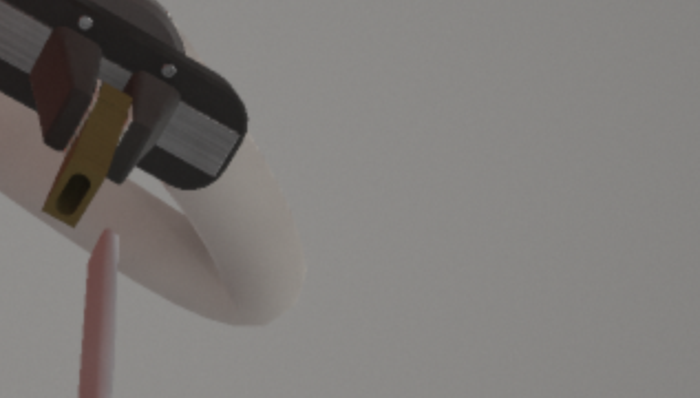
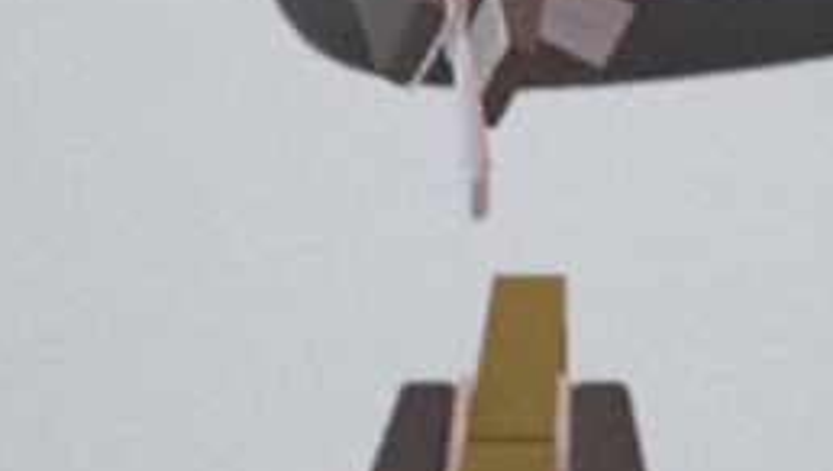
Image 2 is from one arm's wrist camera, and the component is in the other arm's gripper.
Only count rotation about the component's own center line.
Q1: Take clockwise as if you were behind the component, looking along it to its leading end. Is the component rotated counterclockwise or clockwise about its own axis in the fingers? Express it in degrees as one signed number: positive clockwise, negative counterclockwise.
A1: 26.1
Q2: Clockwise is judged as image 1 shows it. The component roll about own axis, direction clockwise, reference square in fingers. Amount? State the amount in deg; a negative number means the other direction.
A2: 26.1
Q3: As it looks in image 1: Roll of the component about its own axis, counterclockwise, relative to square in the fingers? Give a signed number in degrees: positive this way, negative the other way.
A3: -26.1
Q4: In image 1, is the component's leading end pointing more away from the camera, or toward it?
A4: Away
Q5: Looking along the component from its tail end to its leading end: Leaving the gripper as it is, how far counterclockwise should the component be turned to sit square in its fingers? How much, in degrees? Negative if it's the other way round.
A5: 26.1
